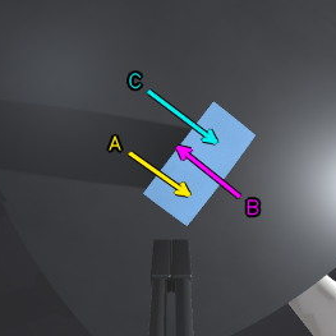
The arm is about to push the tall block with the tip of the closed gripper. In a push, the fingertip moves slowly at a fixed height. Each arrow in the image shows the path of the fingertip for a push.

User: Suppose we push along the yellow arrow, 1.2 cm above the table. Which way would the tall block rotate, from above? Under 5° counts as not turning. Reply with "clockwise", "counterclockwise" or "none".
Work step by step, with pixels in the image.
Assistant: The push goes from (130, 153) to (187, 194).
In the image, it goes mostly right.
The center of mass is at (191, 161). Projected to the push's height, it's at (187, 160).
The push's line passes below the center of mass.
Pushing right, below the center of mass, turns it counterclockwise.
Answer: counterclockwise
